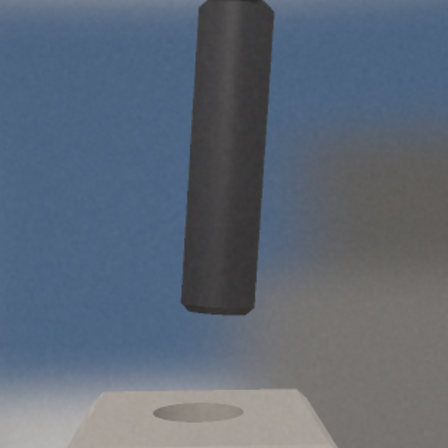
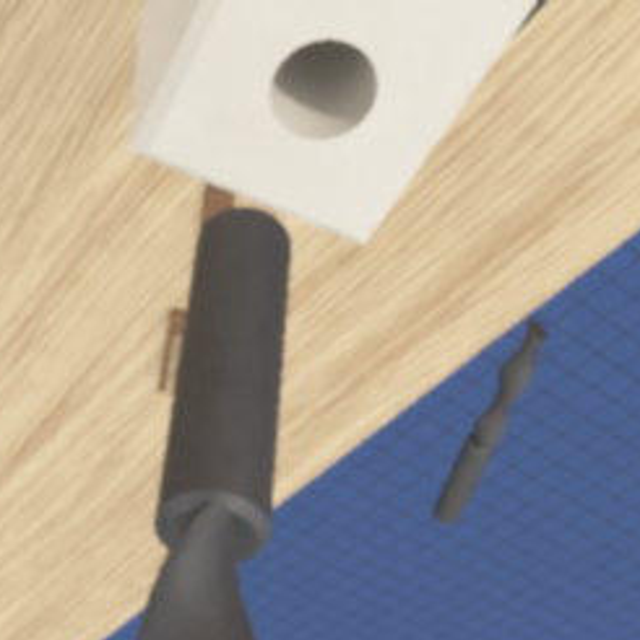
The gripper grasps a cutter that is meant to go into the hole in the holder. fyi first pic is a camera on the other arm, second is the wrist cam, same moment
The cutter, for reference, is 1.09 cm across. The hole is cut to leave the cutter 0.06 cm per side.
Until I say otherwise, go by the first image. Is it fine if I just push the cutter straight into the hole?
Not yet. Swing the cutter's tail end 4 deg to the left, pivoting on its leading end. Move the cutter 2.8 mm to the left and 13.8 mm toward the viewer. Then guide it straight in.
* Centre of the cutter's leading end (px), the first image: [217, 312]
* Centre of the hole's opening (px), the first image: [198, 412]
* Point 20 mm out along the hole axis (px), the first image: [196, 261]
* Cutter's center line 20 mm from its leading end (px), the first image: [226, 175]
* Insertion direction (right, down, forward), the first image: [0.01, 0.99, 0.11]
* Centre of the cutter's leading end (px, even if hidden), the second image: [244, 241]
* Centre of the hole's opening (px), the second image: [323, 91]
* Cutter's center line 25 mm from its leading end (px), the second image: [227, 393]
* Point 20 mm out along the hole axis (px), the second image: [333, 200]
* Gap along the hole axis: 11.9 mm
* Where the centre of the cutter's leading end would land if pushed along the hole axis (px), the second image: [243, 179]
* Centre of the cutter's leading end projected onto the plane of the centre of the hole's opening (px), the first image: [218, 392]
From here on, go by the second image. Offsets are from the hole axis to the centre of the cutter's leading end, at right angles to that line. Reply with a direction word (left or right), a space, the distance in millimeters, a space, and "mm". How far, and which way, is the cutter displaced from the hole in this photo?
left 9.7 mm
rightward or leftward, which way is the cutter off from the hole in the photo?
leftward
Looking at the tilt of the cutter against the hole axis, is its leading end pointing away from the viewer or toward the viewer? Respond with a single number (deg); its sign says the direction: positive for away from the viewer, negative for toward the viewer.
1
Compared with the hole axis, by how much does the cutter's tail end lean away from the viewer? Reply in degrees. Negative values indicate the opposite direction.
-1
